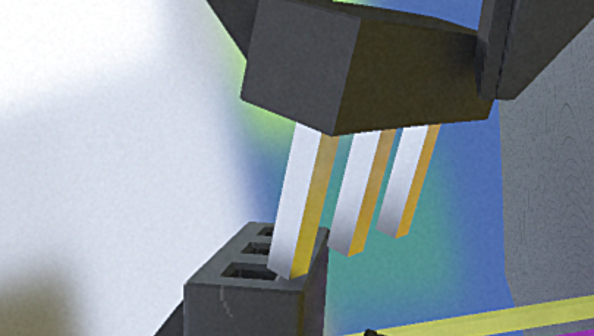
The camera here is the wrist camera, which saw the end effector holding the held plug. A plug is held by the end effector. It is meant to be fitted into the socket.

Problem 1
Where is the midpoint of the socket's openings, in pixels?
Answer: (269, 249)
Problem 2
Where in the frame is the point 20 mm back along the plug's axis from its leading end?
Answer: (381, 108)
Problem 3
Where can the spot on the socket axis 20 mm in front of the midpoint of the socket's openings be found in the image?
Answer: (277, 107)
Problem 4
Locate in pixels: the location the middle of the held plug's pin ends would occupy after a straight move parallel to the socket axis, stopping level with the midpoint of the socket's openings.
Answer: (343, 260)
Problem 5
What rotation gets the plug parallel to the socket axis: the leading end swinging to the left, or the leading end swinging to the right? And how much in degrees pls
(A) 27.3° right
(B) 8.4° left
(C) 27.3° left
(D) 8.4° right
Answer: D
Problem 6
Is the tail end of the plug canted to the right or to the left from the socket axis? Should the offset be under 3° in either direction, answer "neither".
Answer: right
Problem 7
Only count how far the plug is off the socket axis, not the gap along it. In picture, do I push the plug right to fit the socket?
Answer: No
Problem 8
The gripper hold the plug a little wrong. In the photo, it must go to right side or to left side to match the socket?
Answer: Left side
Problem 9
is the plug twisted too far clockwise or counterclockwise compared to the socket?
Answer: clockwise
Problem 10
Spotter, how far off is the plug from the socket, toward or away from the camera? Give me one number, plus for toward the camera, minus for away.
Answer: +4 mm
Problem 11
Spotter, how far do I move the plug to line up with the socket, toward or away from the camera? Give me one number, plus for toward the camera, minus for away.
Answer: -4 mm
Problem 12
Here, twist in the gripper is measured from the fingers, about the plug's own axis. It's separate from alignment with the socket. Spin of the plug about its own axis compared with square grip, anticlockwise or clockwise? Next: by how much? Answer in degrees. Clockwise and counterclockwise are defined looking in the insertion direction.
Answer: 32.7° clockwise
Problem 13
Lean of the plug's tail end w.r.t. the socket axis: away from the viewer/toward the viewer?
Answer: toward
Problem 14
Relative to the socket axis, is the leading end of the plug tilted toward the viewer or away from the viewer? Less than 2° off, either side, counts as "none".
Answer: away
